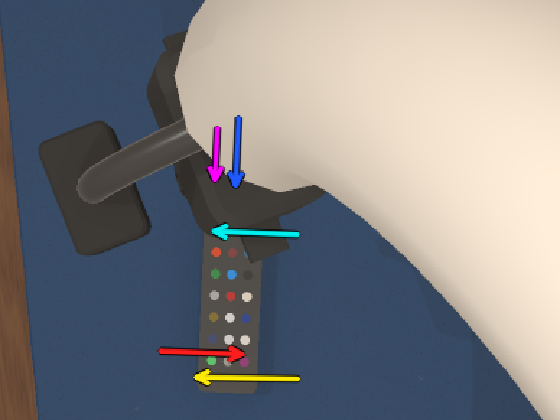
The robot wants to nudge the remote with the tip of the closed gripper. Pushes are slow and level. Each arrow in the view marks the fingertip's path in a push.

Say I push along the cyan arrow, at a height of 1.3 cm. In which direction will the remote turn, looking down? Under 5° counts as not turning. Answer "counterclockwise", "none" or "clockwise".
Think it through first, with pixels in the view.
The push goes from [297, 234] to [214, 231].
In the view, it goes mostly left.
The center of mass is at [231, 279].
The push's line passes above the center of mass.
Pushing left, above the center of mass, turns it counterclockwise.
Answer: counterclockwise
